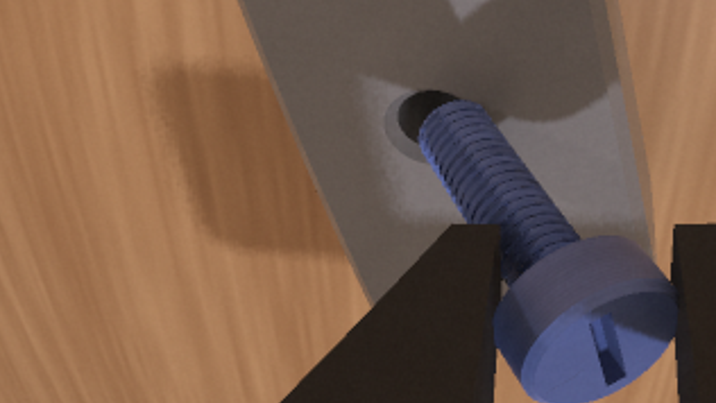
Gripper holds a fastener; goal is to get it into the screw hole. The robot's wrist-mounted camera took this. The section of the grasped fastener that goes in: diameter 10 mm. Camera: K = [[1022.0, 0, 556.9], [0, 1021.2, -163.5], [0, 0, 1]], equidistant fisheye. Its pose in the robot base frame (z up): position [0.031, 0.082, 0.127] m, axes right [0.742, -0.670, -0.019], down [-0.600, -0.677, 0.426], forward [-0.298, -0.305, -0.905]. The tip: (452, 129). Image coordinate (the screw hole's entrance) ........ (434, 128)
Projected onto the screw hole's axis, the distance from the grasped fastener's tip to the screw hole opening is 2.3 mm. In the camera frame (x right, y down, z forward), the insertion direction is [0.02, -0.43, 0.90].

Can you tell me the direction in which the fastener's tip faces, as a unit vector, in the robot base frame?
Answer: [-0.37, 0.31, -0.88]
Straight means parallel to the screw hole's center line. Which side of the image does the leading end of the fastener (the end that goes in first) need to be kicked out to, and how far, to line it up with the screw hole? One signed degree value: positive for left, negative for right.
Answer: -28°
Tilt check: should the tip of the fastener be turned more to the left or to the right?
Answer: right
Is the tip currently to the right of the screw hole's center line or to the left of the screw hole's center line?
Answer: Right
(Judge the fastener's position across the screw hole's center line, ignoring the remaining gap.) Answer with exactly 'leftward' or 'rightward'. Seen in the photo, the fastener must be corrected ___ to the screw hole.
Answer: leftward
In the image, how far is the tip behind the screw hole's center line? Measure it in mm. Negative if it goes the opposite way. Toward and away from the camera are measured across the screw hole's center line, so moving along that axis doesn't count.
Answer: -2.5
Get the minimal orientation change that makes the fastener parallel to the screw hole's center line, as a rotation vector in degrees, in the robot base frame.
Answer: [-19, -22, 0]
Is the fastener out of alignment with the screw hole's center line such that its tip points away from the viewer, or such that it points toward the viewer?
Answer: Away
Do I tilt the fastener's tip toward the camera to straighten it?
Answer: Yes.
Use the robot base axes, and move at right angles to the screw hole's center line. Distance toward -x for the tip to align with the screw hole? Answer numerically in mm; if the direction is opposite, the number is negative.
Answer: 3.4
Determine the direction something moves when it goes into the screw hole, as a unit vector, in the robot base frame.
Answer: [0.00, 0.00, -1.00]
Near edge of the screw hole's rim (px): (439, 99)
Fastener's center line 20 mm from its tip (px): (520, 228)
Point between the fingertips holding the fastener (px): (586, 250)
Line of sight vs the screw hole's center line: 42°
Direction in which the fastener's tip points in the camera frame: [-0.46, -0.36, 0.81]
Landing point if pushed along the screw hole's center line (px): (454, 117)
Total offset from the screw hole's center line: 3.4 mm
